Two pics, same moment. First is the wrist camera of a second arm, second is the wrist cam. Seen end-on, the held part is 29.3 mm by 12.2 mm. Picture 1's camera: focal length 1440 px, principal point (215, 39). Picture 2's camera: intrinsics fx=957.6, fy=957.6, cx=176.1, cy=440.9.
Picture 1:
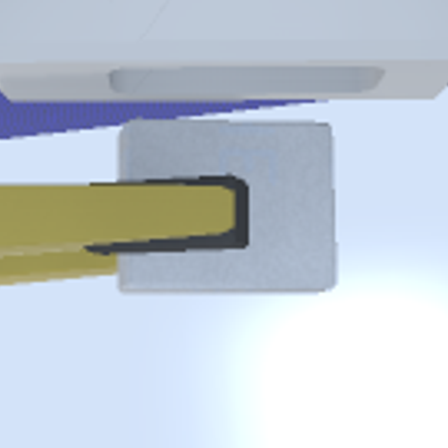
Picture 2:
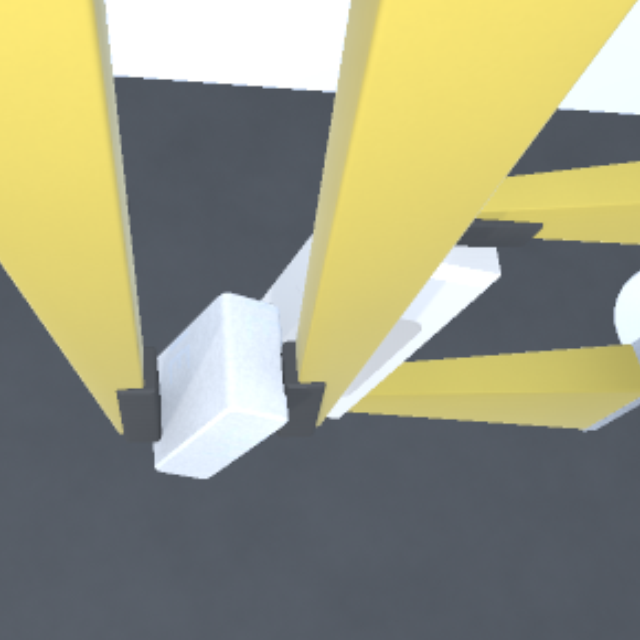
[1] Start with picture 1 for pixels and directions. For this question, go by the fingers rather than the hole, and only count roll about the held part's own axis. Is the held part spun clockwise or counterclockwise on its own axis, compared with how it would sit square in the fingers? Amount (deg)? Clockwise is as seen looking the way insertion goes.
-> 29 degrees clockwise
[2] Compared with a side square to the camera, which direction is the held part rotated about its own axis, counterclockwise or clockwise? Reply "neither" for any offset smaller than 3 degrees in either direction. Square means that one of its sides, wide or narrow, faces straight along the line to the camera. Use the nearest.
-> clockwise
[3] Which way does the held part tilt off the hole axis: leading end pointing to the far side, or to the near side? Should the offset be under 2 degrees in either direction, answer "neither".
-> neither
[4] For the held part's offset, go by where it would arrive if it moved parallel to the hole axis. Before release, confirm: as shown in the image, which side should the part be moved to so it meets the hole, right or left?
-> Right
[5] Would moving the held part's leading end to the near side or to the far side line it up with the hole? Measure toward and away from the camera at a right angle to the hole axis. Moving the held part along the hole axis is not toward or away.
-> near side
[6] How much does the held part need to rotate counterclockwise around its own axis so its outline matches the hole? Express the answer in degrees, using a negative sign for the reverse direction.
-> +8
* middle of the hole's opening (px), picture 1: (245, 80)
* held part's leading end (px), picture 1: (224, 127)
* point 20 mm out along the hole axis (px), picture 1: (248, 245)
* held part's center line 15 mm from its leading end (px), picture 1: (225, 232)
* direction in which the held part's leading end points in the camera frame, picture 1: [-0.01, -0.97, 0.23]
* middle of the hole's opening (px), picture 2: (348, 359)
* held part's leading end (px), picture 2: (212, 335)
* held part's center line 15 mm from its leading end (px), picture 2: (216, 407)
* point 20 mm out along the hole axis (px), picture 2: (358, 451)
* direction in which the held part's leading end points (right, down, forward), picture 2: [-0.03, -0.91, 0.41]
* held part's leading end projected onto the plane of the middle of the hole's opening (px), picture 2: (212, 333)
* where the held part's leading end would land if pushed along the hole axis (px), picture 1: (224, 123)
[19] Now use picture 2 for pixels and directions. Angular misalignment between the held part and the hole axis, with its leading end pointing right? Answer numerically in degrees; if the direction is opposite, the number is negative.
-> 0
